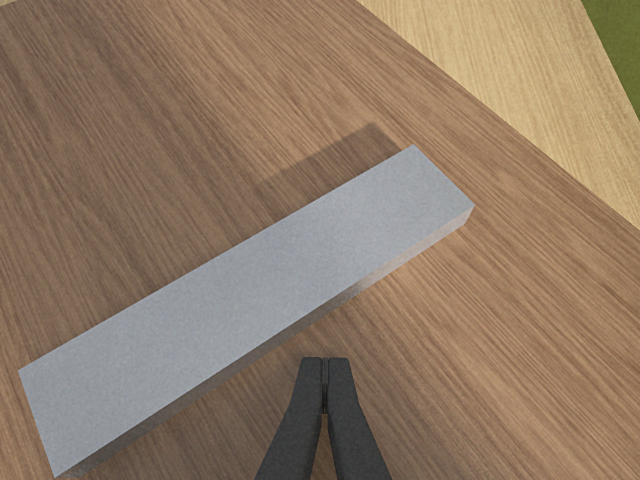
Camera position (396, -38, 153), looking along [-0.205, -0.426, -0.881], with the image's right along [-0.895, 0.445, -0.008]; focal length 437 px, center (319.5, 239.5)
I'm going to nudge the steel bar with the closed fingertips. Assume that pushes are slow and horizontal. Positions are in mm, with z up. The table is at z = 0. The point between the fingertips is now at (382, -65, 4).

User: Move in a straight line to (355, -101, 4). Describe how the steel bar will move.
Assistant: It slides, and turns counterclockwise by about 15° (seen from above).
